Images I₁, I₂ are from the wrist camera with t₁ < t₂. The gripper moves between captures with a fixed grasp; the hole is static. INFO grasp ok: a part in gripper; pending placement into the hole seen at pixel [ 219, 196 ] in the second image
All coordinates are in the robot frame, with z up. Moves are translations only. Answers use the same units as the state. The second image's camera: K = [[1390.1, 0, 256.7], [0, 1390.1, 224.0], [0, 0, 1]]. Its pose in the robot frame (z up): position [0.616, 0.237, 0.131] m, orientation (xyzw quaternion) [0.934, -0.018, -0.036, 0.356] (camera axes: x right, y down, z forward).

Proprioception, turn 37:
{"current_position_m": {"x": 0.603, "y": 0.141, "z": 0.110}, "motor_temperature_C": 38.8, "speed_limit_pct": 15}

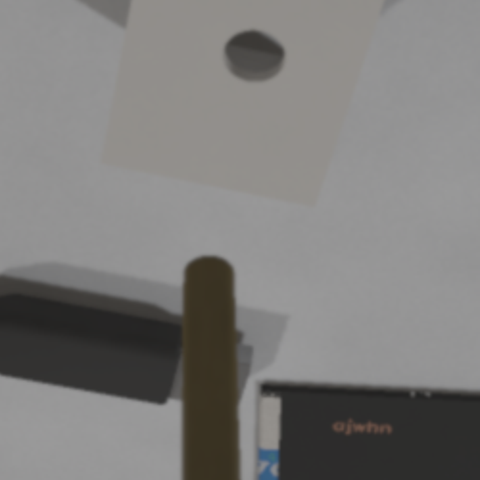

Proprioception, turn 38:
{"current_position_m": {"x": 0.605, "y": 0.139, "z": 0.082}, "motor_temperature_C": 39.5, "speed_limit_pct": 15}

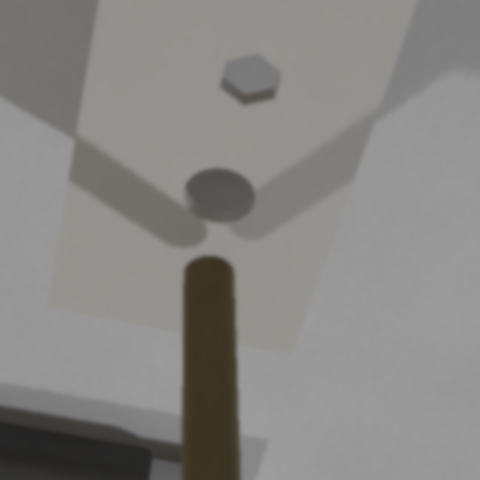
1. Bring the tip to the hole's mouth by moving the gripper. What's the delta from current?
{"x": 0.001, "y": 0.007, "z": -0.004}

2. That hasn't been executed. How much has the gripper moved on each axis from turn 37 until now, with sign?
{"x": 0.002, "y": -0.002, "z": -0.028}
